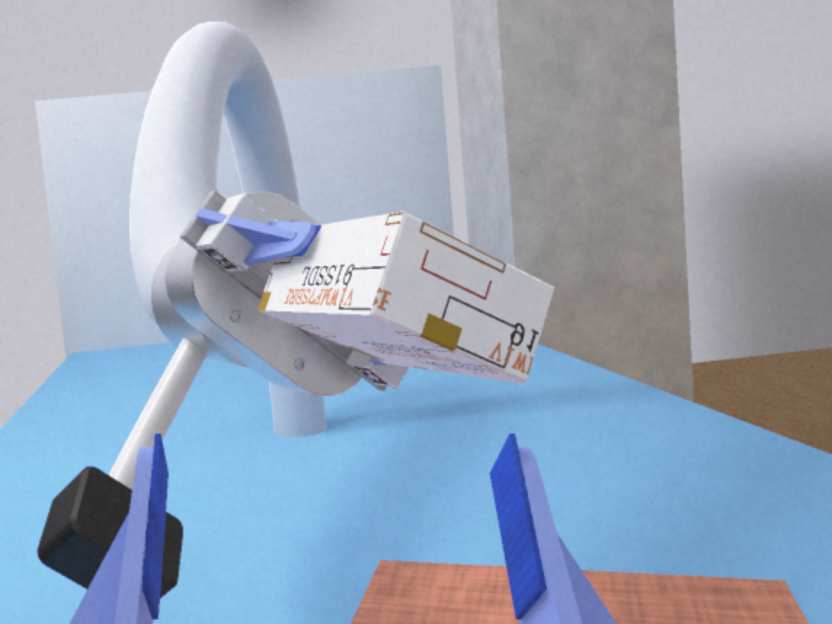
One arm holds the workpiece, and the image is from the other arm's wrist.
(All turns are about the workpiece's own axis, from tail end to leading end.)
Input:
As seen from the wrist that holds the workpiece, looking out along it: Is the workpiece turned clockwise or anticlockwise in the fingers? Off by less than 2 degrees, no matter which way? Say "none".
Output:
Clockwise
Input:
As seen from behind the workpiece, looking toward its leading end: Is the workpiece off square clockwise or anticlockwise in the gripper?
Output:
Clockwise
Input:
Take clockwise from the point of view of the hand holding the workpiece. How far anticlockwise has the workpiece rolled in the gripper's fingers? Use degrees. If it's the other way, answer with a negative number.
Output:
-14
